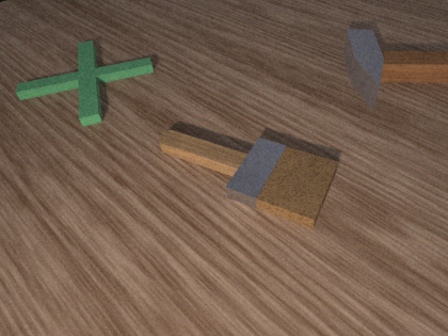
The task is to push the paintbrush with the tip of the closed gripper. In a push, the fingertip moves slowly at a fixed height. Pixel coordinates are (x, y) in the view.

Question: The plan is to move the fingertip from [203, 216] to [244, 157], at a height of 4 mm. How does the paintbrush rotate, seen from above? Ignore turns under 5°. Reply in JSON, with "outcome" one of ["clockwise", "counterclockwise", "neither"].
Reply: {"outcome": "clockwise"}
